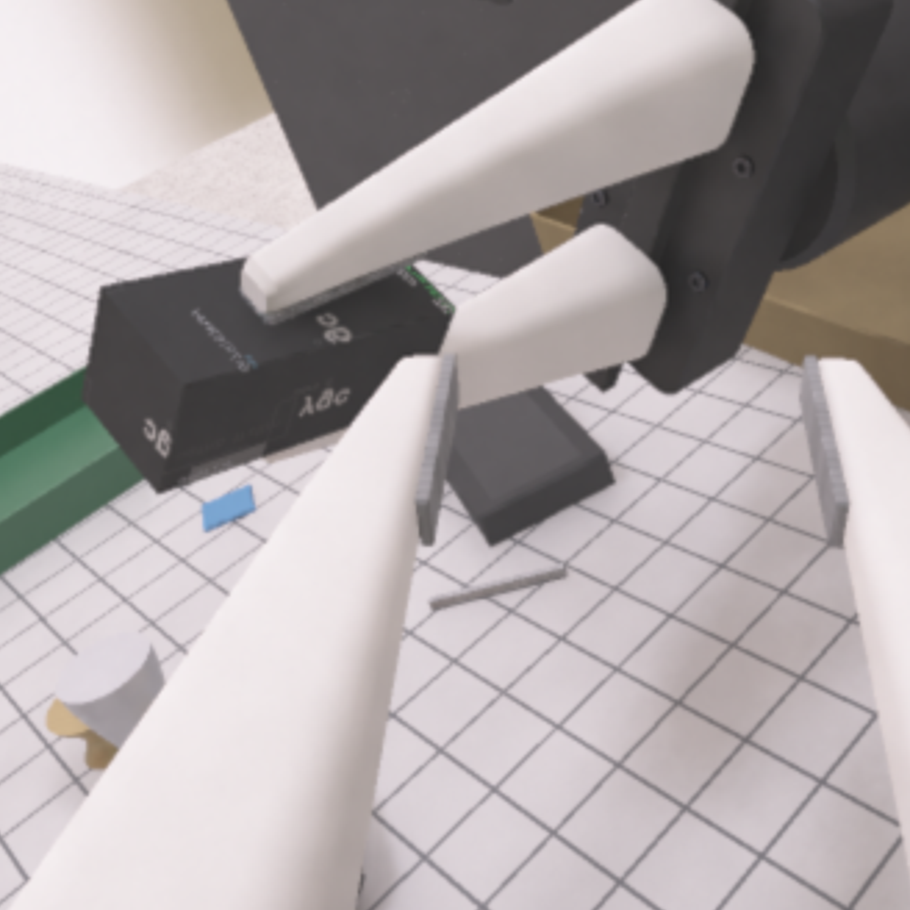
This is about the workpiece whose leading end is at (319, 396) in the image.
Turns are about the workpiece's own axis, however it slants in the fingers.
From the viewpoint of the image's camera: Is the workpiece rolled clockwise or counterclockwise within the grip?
clockwise
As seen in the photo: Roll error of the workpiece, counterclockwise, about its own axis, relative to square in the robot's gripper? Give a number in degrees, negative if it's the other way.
-13
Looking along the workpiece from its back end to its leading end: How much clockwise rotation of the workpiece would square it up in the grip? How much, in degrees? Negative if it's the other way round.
+13
